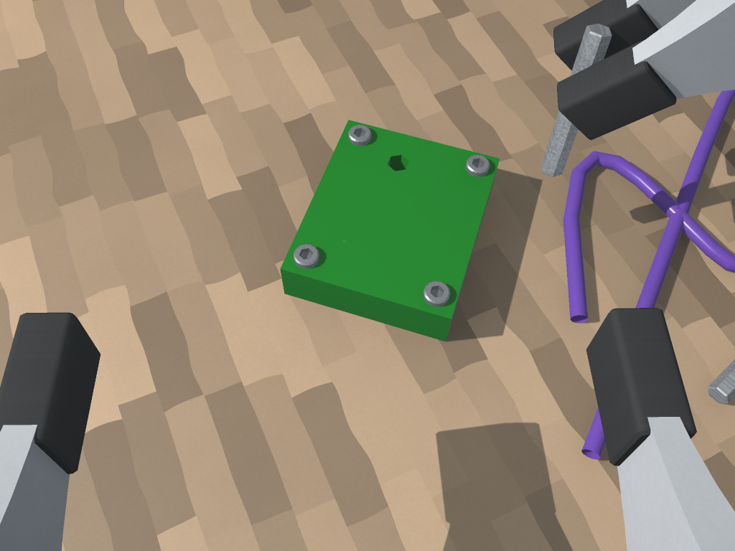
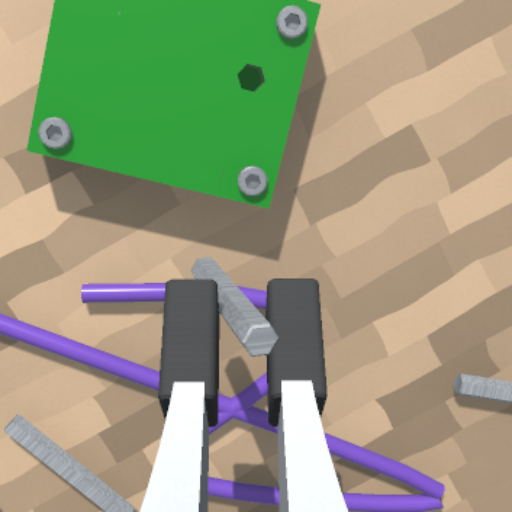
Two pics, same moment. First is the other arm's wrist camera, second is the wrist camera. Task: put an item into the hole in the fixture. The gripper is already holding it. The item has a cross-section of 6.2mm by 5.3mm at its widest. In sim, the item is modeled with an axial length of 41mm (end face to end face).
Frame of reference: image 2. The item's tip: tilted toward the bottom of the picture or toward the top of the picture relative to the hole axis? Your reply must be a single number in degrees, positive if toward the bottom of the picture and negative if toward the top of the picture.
-3
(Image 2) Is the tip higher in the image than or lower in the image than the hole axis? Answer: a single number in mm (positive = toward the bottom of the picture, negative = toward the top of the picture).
+41
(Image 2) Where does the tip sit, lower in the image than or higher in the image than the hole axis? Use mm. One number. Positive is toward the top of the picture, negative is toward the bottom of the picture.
-41
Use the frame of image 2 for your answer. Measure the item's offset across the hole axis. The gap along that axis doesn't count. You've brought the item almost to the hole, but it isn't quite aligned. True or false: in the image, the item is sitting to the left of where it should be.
True
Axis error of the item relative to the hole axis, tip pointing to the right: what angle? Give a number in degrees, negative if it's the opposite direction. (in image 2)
-12
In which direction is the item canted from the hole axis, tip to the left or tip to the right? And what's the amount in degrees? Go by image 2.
left, 12 degrees
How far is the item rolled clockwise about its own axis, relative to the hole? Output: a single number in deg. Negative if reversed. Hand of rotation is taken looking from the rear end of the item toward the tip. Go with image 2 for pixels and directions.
-14
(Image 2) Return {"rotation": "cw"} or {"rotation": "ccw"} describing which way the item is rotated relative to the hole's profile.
{"rotation": "ccw"}
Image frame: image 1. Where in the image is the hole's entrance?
(398, 162)
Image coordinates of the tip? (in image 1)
(550, 170)
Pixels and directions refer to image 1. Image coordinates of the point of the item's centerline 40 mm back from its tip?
(598, 32)
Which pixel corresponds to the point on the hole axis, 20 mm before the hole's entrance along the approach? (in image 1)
(402, 115)
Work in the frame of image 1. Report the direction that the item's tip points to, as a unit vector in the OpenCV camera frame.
[-0.08, 0.67, 0.73]
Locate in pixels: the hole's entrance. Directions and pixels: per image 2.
(251, 77)
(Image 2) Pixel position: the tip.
(204, 269)
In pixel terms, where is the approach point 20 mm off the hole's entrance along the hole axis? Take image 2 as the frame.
(259, 73)
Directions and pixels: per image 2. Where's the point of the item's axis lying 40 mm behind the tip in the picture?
(259, 339)
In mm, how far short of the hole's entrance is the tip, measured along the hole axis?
14 mm
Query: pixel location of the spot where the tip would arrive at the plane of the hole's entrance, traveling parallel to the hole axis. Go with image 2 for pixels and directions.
(203, 254)
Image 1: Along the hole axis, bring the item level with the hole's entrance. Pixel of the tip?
(539, 203)
